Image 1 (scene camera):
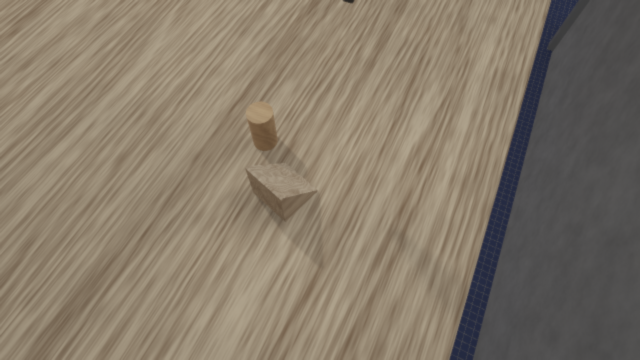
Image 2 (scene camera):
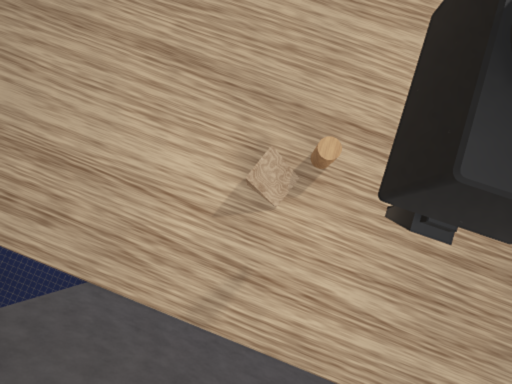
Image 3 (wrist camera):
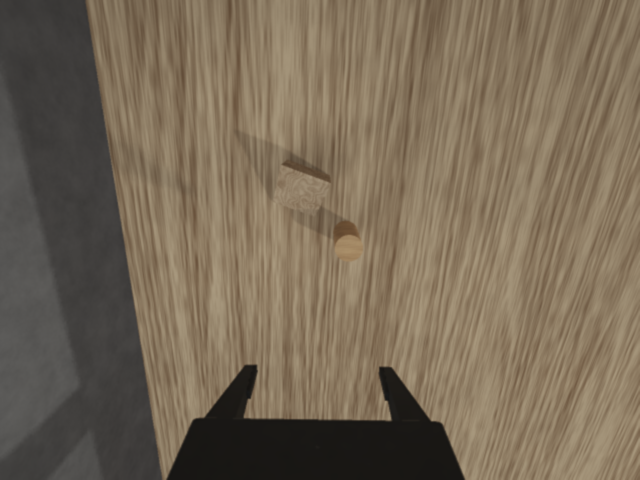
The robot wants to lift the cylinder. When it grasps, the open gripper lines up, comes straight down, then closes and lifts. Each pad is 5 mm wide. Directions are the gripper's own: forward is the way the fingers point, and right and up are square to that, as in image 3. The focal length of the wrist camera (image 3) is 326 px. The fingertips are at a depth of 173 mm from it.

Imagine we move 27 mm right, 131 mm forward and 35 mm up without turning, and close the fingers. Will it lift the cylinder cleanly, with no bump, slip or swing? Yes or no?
Yes

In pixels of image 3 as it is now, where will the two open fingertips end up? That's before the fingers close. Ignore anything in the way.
(314, 230) and (387, 232)

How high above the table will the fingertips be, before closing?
9 mm
